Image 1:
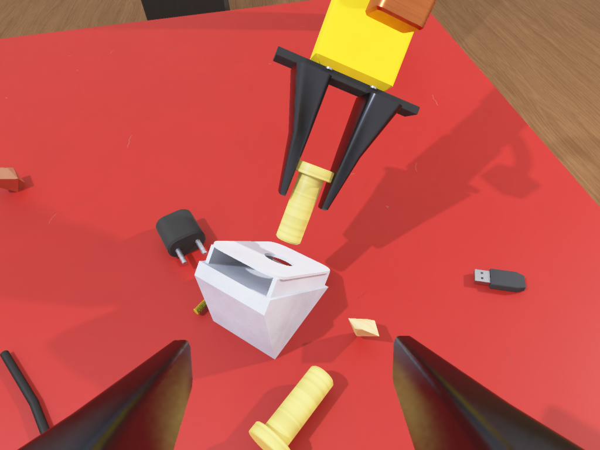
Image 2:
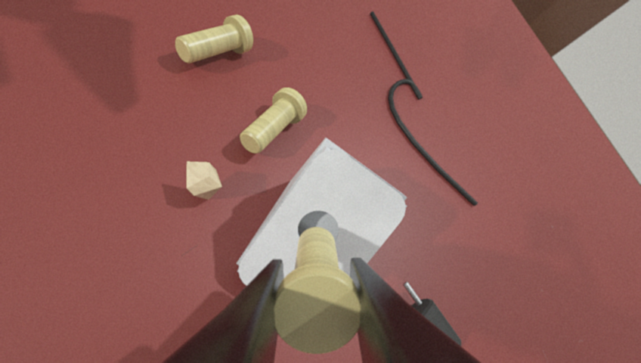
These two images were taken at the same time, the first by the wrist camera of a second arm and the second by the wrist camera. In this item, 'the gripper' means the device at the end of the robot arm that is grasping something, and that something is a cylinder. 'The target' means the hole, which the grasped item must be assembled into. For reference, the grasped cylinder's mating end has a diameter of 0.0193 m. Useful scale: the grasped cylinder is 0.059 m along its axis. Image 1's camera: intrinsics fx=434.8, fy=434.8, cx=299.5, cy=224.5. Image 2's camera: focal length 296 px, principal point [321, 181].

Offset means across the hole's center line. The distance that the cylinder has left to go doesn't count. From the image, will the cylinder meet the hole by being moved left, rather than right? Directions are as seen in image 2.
No

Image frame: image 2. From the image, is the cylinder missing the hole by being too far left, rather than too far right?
Yes

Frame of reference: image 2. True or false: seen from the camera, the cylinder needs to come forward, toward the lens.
True

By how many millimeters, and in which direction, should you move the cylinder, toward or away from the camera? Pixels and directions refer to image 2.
1 mm toward the camera
